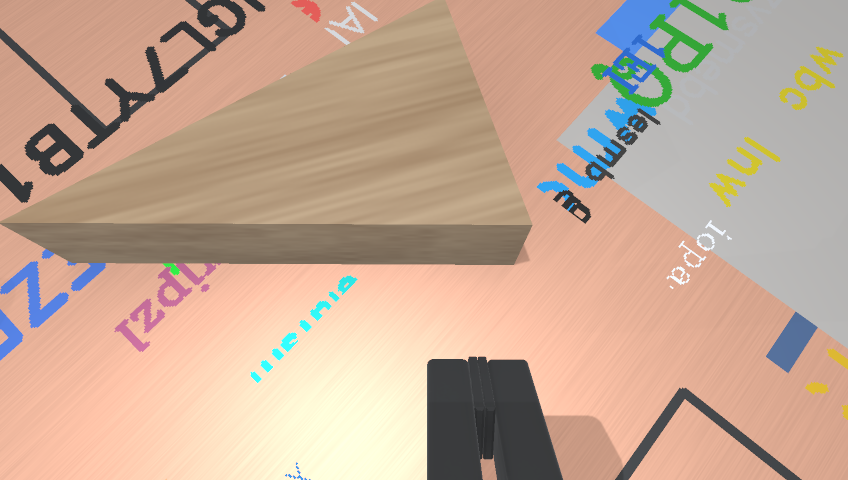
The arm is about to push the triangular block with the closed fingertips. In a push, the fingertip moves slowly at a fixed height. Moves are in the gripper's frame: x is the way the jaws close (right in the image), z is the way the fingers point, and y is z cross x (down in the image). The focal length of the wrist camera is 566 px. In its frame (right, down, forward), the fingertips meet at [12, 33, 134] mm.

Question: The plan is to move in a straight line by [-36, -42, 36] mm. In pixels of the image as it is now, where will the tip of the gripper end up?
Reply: [339, 171]

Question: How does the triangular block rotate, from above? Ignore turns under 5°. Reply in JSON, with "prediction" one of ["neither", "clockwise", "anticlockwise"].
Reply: {"prediction": "neither"}

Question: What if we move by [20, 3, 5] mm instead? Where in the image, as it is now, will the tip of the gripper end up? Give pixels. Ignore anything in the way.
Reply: [554, 378]

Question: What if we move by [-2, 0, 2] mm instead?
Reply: [465, 373]
